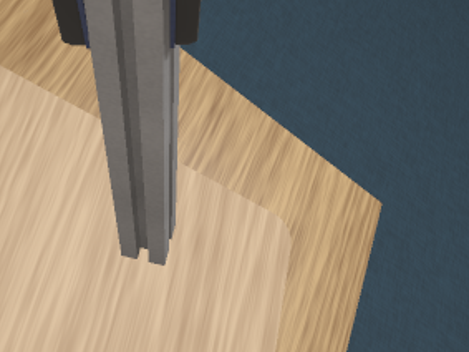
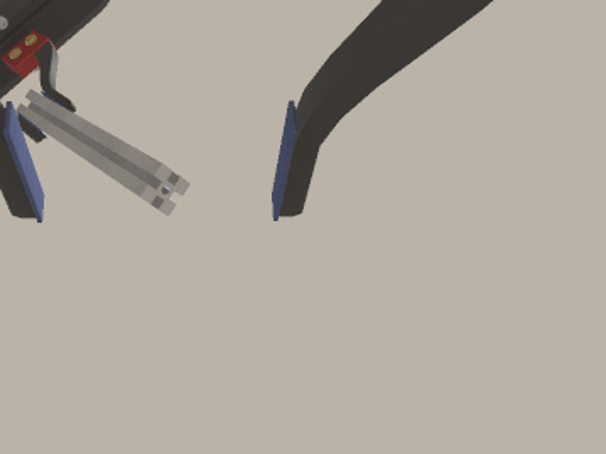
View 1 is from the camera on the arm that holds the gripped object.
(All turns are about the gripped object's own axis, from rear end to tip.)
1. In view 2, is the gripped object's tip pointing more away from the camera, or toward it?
Toward
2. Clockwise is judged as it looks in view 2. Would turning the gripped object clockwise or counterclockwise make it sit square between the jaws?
Clockwise
